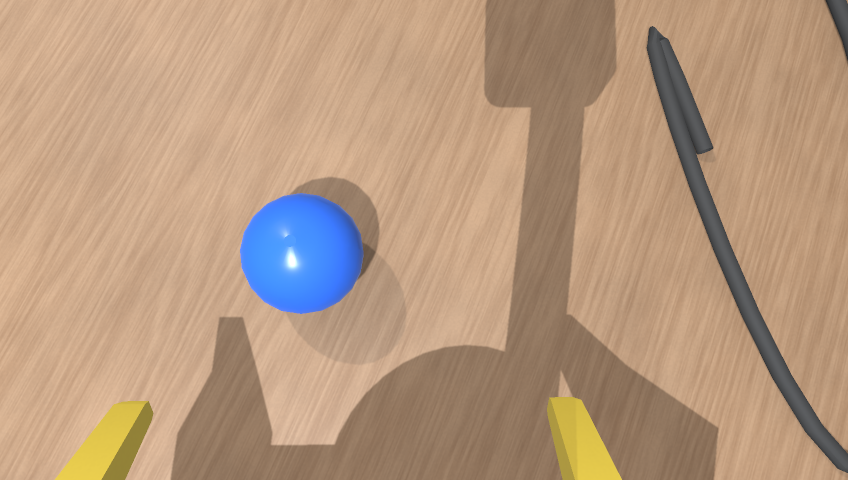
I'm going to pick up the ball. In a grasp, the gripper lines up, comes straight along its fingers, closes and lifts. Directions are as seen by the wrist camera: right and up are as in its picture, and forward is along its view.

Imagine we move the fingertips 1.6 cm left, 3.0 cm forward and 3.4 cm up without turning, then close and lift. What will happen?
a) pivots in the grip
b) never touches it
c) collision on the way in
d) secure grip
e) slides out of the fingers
d
